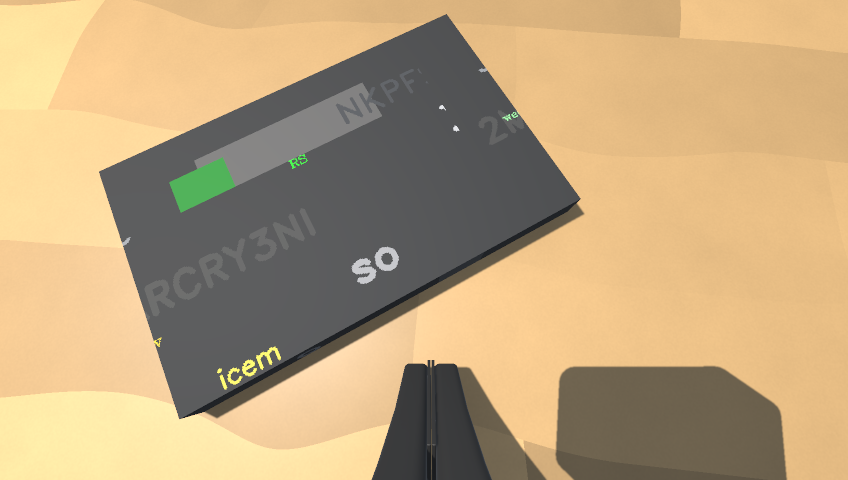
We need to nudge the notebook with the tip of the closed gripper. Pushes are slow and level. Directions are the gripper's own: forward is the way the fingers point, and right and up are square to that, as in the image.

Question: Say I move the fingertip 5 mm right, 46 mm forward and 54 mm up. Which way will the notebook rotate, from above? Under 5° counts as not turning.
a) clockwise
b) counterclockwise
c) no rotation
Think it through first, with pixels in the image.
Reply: The push goes from (431, 380) to (442, 168).
In the image, it goes mostly up.
The center of mass is at (338, 191).
The push's line passes right of the center of mass.
Pushing up, right of the center of mass, turns it counterclockwise.
Answer: b
